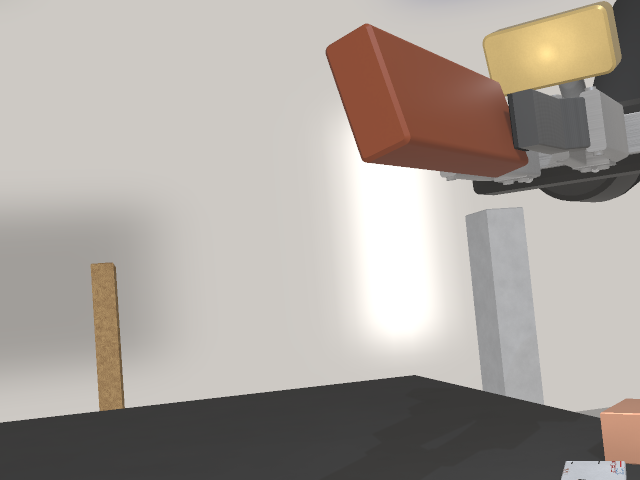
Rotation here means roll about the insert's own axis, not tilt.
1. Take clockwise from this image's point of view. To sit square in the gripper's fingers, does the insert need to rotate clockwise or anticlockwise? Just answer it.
Clockwise
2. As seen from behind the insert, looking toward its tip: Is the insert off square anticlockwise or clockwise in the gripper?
Clockwise
